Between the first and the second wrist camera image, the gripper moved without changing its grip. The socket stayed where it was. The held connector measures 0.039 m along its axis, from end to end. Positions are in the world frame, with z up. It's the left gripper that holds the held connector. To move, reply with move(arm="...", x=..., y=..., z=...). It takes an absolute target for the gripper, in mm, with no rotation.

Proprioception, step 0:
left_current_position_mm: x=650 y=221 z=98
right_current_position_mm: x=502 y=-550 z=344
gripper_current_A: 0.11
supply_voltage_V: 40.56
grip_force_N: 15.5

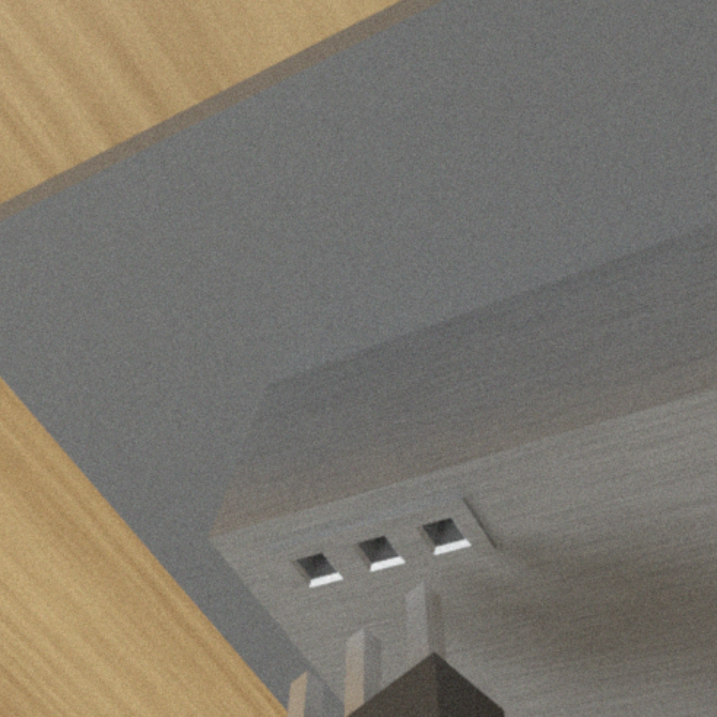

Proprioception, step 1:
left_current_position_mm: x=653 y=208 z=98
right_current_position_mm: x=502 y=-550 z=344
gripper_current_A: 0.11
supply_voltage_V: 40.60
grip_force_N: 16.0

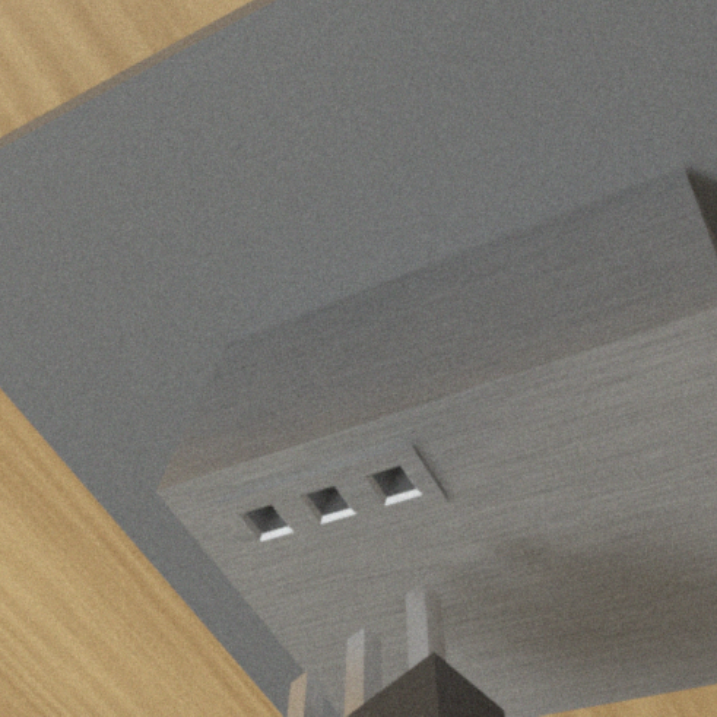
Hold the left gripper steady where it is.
move(arm="left", x=653, y=208, z=98)
